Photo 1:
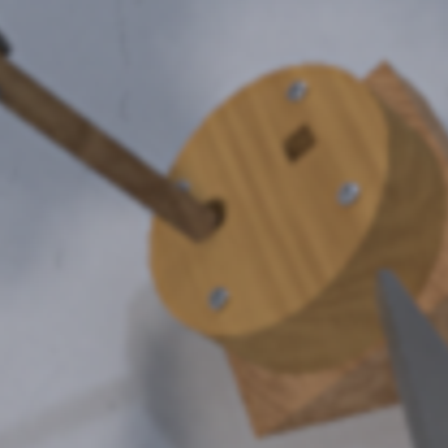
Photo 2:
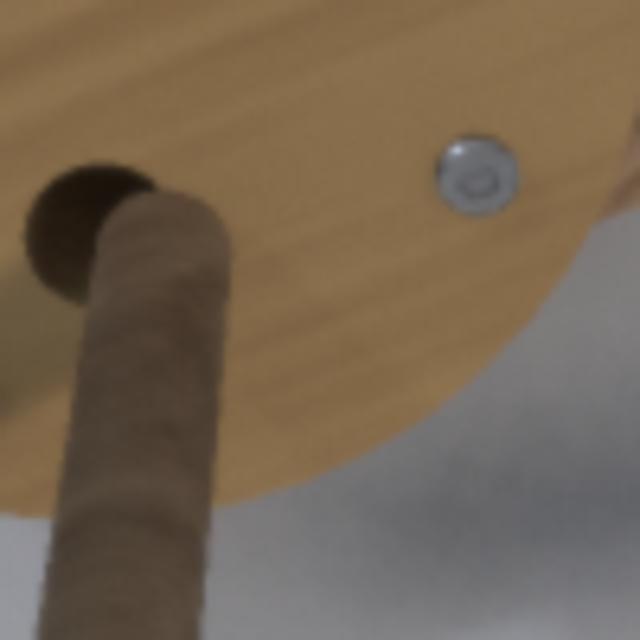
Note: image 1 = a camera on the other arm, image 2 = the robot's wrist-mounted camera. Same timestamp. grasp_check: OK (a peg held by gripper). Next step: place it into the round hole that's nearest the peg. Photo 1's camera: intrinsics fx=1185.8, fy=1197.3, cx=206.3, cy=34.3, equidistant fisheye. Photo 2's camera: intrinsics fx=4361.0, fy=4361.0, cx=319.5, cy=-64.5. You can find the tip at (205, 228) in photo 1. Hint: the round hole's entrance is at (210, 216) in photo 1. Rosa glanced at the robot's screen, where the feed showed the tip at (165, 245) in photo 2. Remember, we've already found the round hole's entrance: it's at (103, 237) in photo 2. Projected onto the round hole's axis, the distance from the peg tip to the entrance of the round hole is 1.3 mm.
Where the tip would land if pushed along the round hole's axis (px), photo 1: (209, 231)
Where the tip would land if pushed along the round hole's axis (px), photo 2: (165, 237)
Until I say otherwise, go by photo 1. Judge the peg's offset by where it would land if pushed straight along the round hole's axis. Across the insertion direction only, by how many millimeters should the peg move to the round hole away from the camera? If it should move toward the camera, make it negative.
+2.5 mm
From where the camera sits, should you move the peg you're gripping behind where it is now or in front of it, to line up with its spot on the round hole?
Behind
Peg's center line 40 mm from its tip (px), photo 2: (127, 562)
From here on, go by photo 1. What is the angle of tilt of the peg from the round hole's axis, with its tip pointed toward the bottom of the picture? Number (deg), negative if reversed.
1
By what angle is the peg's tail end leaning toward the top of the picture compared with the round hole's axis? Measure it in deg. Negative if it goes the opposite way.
1
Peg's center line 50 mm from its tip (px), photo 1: (45, 112)
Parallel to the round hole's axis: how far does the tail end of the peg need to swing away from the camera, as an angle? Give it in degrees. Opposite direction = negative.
-1
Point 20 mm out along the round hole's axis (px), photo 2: (91, 381)
